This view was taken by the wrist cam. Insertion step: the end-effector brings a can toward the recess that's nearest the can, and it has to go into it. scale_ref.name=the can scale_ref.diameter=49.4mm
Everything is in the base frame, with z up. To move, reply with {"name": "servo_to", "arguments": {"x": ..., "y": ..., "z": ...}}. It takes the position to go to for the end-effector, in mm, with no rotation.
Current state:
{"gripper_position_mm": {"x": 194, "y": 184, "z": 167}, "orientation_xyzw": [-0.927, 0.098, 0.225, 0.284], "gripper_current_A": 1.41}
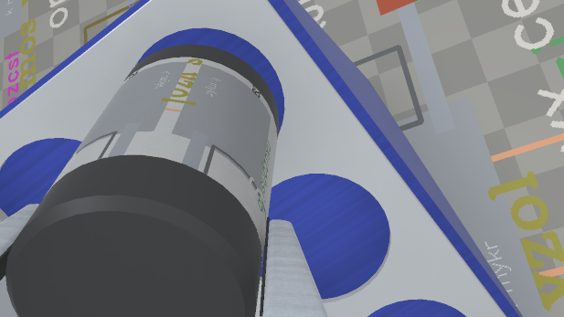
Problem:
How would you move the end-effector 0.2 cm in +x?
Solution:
{"name": "servo_to", "arguments": {"x": 196, "y": 184, "z": 167}}

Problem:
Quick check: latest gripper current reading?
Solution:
1.41 A
